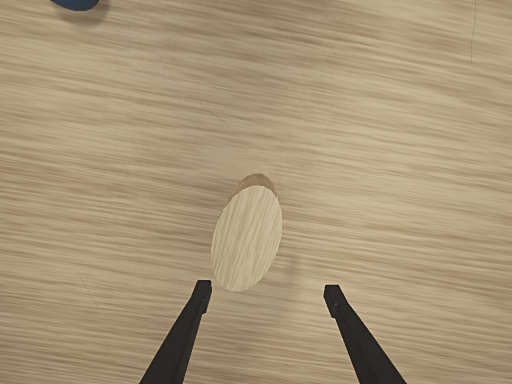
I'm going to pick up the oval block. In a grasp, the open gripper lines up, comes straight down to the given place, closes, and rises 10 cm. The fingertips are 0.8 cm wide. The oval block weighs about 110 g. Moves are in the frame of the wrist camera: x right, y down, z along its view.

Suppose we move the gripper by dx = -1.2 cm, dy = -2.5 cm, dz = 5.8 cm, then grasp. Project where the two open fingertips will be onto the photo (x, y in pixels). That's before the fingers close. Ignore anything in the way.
(213, 230) and (290, 233)

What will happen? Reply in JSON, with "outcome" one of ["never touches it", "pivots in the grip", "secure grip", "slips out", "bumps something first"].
{"outcome": "secure grip"}

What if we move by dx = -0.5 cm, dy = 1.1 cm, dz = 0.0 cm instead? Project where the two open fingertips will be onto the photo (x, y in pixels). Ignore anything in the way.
(203, 303) and (315, 307)

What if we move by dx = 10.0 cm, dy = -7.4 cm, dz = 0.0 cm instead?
(365, 172) and (477, 176)

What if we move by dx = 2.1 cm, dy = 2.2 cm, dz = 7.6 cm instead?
(248, 272) and (318, 275)

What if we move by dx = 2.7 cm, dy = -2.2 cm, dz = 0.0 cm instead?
(253, 252) and (365, 256)

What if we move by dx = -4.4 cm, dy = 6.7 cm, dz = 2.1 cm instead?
(160, 361) and (256, 365)

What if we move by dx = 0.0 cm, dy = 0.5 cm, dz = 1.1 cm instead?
(215, 286) and (318, 289)

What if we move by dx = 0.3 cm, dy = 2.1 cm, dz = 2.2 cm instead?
(221, 299) and (317, 303)
